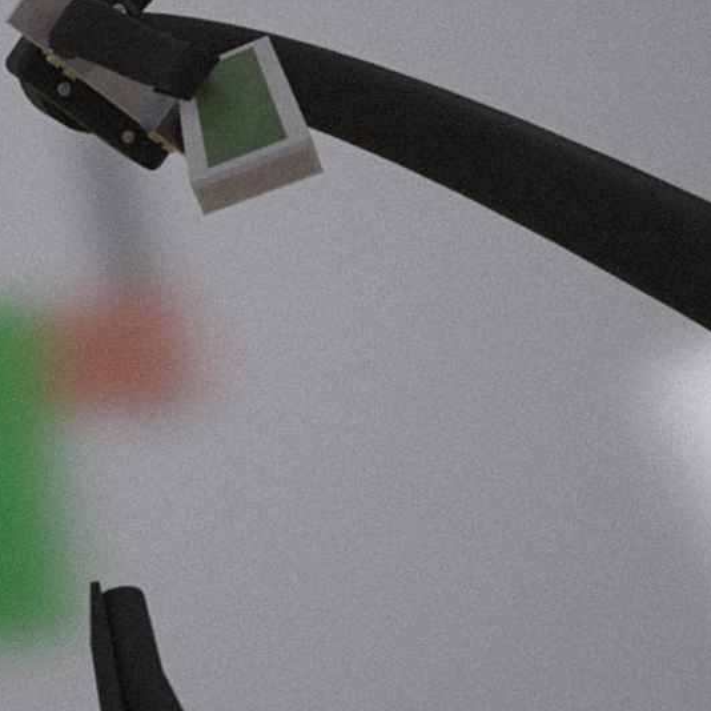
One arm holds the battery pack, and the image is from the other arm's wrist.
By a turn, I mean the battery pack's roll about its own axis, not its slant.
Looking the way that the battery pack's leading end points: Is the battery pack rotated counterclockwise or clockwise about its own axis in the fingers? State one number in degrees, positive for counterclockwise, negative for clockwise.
+27
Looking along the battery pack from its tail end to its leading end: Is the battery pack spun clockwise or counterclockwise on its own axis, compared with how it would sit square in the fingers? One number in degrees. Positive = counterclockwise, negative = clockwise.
+27
